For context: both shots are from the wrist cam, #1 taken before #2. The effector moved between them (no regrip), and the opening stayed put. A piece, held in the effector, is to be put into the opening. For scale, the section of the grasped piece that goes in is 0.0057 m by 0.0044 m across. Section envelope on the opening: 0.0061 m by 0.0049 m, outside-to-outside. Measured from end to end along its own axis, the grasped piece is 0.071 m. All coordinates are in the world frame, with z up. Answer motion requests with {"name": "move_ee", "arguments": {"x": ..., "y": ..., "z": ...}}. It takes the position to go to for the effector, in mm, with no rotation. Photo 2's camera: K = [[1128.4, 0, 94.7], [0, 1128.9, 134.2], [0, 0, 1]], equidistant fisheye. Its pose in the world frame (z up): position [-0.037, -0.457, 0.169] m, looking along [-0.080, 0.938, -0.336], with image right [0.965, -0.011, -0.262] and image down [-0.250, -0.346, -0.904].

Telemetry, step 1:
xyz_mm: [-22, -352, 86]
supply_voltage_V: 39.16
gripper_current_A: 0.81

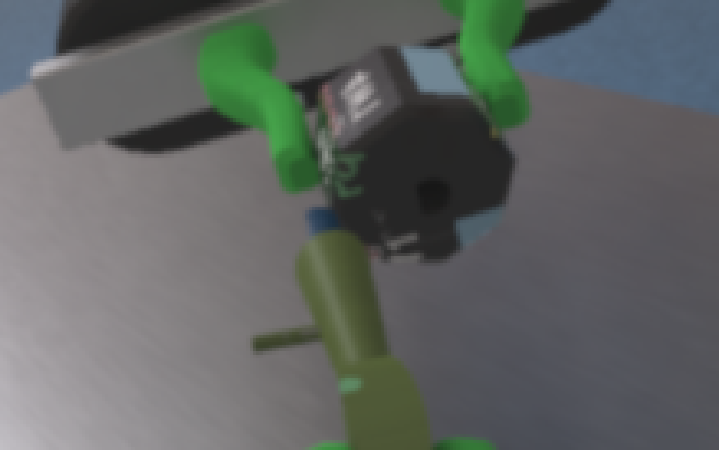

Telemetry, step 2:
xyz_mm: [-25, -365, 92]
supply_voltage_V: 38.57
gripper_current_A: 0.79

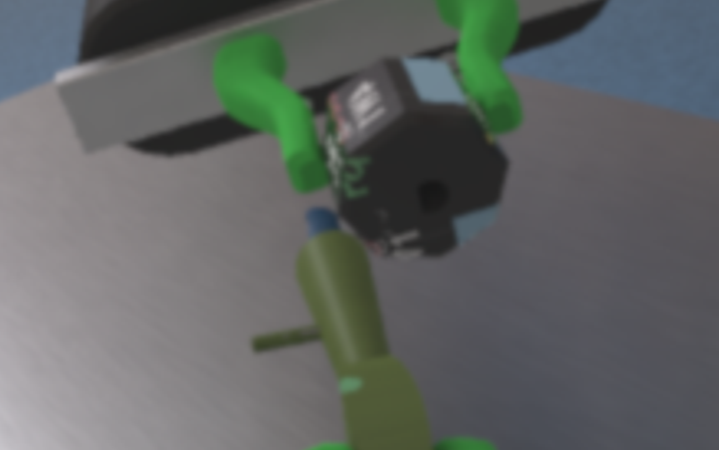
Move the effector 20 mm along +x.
{"name": "move_ee", "arguments": {"x": -5, "y": -365, "z": 92}}
